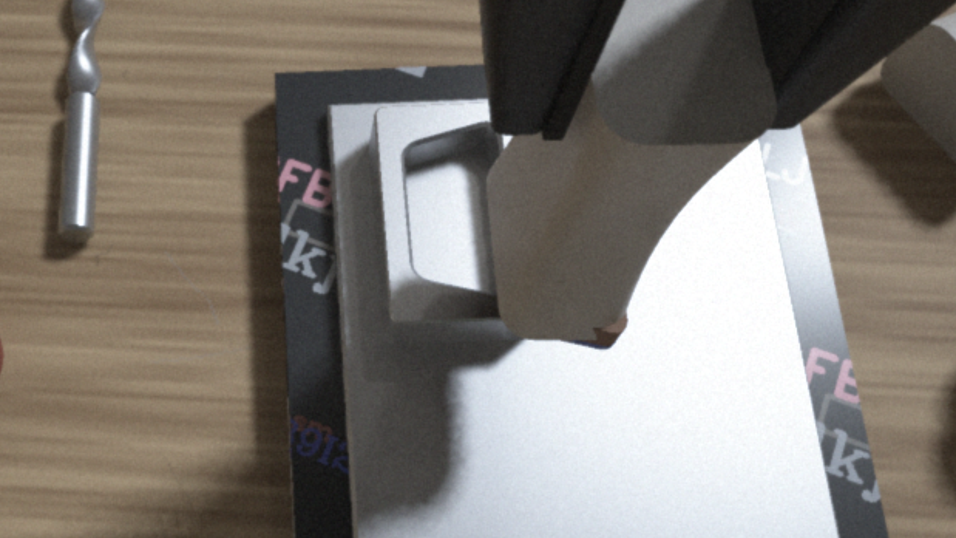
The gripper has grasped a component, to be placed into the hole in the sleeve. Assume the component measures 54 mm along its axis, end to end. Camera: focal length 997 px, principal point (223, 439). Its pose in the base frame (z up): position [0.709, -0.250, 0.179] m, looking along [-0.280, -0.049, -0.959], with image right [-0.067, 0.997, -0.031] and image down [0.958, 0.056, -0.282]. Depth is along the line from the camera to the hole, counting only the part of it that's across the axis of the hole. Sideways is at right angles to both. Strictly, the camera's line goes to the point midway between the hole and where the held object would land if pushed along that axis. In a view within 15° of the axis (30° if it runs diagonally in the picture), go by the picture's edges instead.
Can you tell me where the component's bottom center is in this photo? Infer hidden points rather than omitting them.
(541, 269)
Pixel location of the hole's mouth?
(458, 208)
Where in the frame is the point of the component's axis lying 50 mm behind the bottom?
(657, 44)
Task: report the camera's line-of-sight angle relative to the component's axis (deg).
33°
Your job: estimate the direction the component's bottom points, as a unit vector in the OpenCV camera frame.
[0.04, 0.34, 0.94]
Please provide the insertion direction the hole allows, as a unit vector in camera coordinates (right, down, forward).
[0.03, 0.28, 0.96]
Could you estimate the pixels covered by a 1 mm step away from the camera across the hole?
5.1
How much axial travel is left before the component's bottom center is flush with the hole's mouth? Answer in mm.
12.3 mm
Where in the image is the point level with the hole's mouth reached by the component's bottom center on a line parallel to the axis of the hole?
(521, 301)
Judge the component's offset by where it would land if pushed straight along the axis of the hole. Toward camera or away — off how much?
11.5 mm toward the camera.
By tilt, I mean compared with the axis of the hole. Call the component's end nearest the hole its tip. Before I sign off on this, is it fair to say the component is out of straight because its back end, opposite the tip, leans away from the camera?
Yes
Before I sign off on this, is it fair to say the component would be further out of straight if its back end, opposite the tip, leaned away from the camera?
Yes
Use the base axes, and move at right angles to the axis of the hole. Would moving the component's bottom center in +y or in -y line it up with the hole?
-y
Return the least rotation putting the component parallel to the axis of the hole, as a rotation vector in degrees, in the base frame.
[-1, 3, 0]
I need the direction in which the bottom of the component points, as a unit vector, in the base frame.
[0.06, 0.01, -1.00]
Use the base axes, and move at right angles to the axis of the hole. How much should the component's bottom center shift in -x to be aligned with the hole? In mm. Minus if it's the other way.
+17.2
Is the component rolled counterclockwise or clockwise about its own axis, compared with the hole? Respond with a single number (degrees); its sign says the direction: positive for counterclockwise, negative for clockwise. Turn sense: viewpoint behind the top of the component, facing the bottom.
-1
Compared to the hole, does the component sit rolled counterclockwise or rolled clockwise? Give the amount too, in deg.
clockwise, 1°
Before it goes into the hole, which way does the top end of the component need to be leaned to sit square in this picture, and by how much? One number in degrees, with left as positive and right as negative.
-2°
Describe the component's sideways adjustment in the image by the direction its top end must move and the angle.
Right, 2°
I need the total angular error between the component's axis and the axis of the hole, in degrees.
3°
